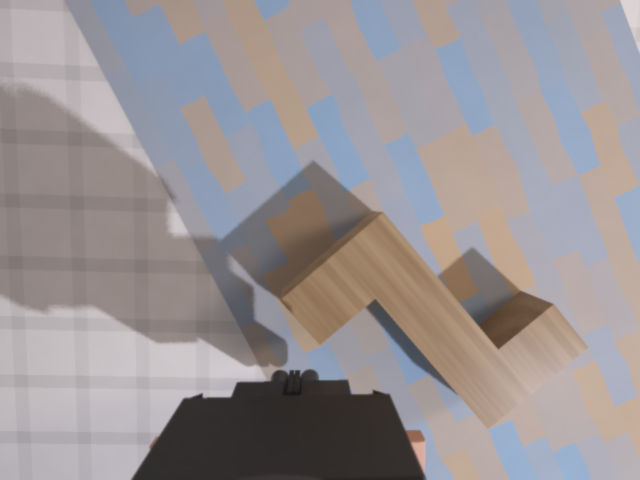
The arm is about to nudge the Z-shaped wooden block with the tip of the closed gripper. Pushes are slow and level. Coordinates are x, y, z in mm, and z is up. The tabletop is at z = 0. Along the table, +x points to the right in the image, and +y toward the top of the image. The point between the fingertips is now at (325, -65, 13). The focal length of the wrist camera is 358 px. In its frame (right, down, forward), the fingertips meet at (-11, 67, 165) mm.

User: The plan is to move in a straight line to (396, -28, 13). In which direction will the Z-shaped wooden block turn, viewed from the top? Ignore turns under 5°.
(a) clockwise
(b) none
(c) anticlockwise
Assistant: b

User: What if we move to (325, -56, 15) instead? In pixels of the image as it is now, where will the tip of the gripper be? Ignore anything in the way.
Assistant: (294, 369)

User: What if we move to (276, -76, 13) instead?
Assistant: (189, 410)

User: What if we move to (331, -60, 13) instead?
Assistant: (308, 375)
